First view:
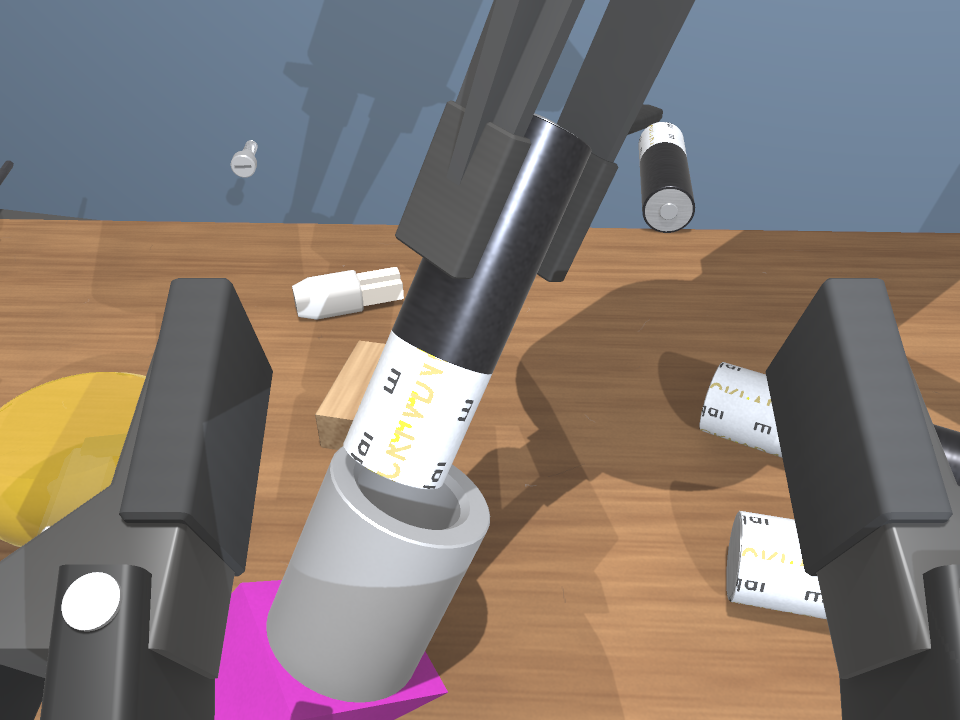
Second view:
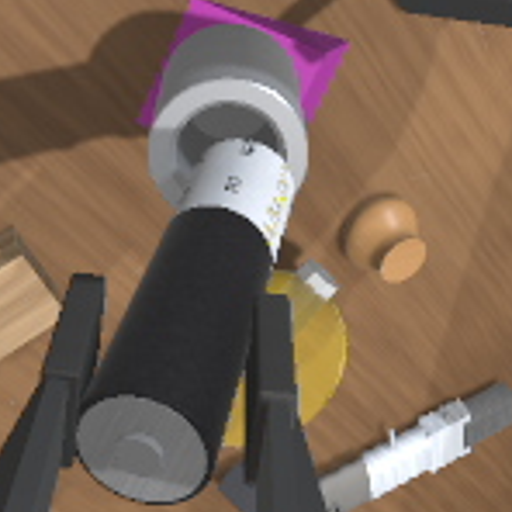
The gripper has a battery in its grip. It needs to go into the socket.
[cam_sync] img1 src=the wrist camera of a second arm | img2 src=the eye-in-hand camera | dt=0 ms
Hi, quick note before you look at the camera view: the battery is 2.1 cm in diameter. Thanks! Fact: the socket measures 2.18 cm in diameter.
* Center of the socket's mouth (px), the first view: [412, 488]
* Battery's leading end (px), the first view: [392, 464]
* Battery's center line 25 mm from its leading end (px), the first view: [443, 348]
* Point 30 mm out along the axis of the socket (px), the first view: [471, 360]
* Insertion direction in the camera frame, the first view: [-0.39, 0.84, 0.36]
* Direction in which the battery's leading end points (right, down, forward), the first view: [-0.40, 0.91, 0.13]
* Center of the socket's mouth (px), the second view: [227, 155]
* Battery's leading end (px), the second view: [244, 183]
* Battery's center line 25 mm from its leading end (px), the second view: [215, 256]
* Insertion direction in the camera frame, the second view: [-0.01, -0.25, 0.97]
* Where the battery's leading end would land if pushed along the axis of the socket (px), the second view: [244, 175]
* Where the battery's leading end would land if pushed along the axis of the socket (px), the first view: [386, 479]
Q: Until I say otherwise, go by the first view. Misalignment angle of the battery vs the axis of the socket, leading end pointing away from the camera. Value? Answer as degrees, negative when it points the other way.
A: -14
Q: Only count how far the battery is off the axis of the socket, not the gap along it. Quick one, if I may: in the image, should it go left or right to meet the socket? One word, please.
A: right
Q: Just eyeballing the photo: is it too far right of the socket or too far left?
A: It's too far left.
